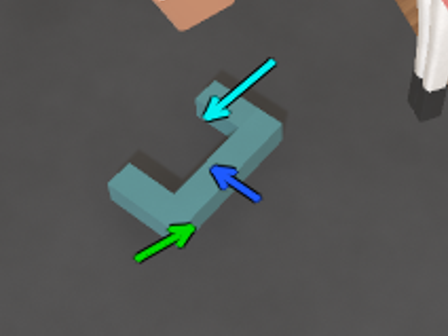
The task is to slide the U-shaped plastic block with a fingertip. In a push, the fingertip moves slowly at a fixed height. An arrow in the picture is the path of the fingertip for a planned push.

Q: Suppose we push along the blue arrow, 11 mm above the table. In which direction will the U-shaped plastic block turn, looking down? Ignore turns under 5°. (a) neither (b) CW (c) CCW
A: a
